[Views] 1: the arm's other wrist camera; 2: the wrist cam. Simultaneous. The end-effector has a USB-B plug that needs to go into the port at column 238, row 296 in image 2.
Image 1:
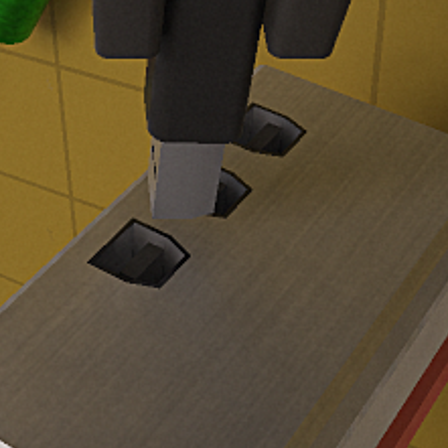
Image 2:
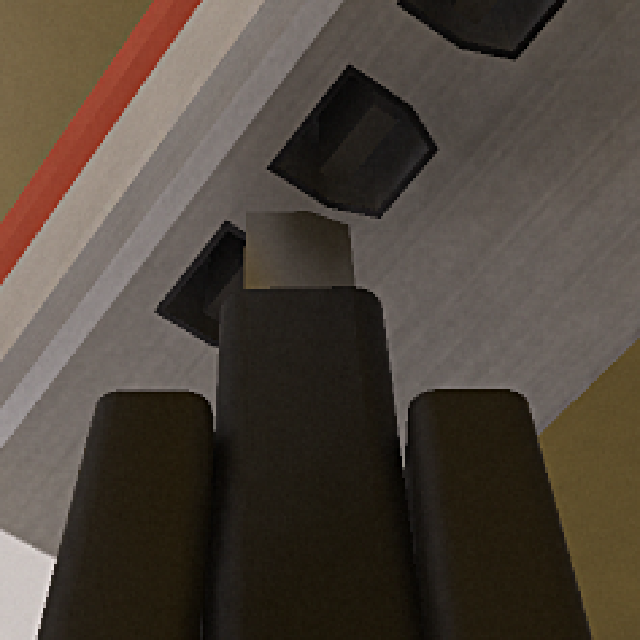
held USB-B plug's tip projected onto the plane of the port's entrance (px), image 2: (297, 231)
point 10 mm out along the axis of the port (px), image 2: (234, 370)

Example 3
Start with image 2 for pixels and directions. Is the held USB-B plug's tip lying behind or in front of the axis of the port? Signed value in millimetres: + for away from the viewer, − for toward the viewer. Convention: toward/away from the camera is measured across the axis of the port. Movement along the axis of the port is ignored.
-6

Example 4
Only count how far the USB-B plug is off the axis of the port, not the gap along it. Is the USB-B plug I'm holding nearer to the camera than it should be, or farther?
It's nearer than it should be.
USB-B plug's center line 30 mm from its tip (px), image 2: (308, 529)
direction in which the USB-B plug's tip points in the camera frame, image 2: [0.04, -0.56, 0.83]

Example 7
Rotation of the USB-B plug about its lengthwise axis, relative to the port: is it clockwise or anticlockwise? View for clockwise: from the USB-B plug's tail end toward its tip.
anticlockwise

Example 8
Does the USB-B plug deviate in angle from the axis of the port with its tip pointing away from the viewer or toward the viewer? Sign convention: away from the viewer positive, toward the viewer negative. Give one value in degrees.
0
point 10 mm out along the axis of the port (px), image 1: (148, 190)
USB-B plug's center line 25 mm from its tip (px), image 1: (205, 16)
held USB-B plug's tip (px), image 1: (180, 198)
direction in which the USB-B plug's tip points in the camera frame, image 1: [-0.02, 0.74, 0.67]
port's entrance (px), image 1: (142, 255)

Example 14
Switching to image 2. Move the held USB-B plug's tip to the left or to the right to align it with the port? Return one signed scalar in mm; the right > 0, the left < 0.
-4

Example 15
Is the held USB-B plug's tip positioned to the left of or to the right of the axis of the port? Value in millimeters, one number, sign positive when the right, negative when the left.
4
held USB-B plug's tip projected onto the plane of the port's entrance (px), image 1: (177, 223)
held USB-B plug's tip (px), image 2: (297, 258)

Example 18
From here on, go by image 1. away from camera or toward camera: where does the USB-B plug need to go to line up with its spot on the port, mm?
toward camera, 6 mm
